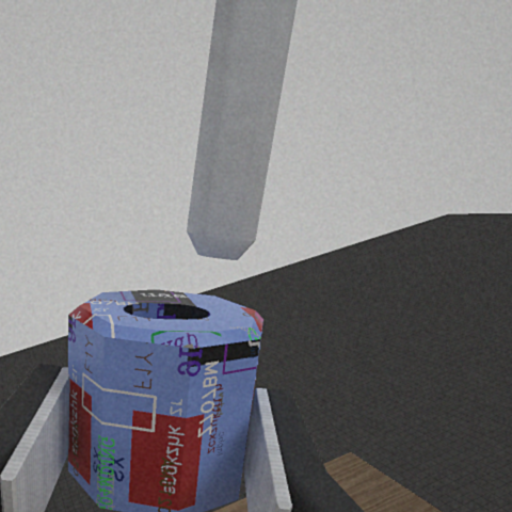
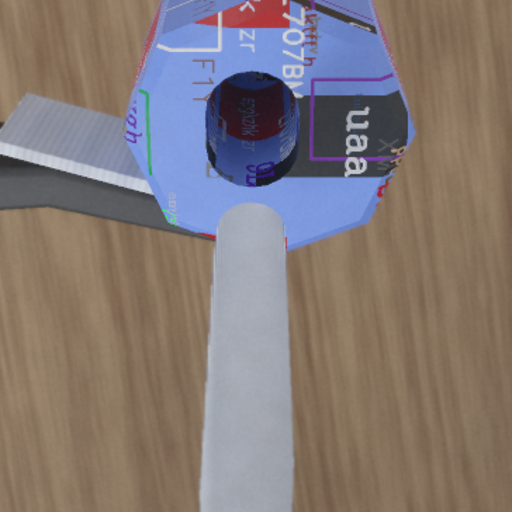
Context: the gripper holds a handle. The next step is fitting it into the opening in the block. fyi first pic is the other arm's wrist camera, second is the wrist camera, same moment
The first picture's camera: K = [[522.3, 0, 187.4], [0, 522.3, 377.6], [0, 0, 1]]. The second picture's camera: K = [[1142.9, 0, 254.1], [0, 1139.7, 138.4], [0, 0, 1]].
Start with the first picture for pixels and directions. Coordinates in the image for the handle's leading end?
(217, 256)
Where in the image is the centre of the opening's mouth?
(167, 311)
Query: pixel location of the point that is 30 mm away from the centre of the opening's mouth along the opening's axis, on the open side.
(178, 146)
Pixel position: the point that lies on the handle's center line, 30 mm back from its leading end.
(244, 83)
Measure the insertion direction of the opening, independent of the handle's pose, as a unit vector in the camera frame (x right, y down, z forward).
[-0.08, 0.93, 0.36]
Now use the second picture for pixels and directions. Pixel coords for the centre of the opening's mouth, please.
(252, 130)
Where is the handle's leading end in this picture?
(249, 229)
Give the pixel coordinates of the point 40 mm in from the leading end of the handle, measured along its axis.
(246, 448)
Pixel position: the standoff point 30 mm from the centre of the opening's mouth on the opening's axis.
(251, 243)
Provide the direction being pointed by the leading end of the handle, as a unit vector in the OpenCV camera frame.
[0.00, -0.48, 0.88]
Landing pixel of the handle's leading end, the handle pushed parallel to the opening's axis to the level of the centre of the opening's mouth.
(249, 189)
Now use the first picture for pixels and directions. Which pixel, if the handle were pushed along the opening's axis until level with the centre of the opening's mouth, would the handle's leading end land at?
(212, 312)
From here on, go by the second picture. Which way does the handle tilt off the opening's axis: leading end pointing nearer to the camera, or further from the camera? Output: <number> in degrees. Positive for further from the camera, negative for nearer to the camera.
-3
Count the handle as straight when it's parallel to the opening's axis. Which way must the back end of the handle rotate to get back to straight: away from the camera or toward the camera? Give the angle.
Toward the camera, 3°
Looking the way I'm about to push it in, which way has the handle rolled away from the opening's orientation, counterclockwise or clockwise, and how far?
Clockwise, 6°.
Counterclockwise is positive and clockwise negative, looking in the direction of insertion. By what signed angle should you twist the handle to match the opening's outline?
+6°
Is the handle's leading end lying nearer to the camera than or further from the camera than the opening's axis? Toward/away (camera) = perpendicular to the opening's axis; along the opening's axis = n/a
further
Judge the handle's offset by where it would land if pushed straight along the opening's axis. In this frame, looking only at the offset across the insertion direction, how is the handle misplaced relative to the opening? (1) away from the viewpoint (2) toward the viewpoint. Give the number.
1
